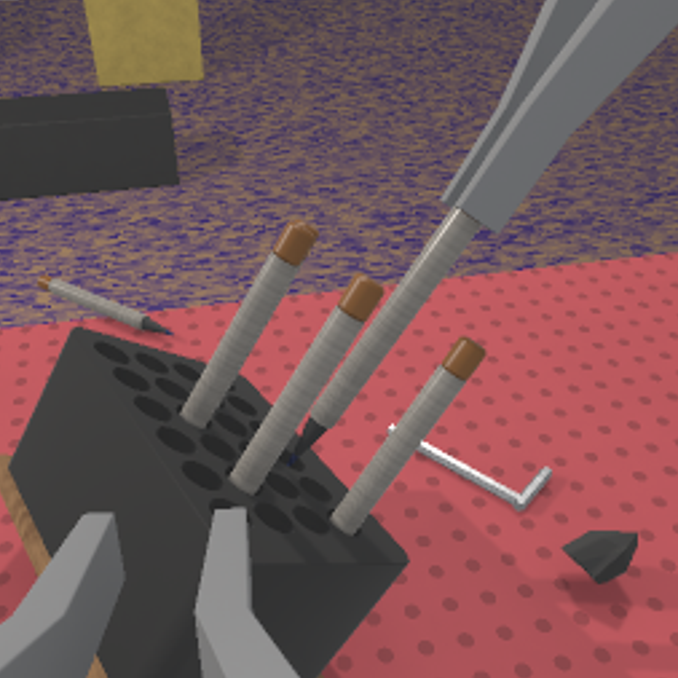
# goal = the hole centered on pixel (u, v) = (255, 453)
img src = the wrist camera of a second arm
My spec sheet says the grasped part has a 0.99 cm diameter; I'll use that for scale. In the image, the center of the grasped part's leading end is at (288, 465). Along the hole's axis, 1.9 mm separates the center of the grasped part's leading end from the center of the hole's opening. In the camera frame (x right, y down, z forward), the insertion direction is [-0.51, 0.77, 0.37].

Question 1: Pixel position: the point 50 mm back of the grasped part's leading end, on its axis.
(368, 354)

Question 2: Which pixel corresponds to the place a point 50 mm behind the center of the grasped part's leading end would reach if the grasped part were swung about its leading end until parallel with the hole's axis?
(365, 348)

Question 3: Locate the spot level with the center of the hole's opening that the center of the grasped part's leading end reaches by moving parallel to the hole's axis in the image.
(285, 469)

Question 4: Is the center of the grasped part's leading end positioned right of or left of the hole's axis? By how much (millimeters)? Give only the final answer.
right, 12.1 mm

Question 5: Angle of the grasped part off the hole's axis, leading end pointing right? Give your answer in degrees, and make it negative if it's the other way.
-2

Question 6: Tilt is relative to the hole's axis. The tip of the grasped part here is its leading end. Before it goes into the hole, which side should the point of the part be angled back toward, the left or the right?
It should be angled back toward the right.

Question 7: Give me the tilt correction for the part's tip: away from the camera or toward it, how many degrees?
Toward the camera, 7°

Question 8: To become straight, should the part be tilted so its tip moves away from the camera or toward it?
It should be tilted so its tip moves toward the camera.
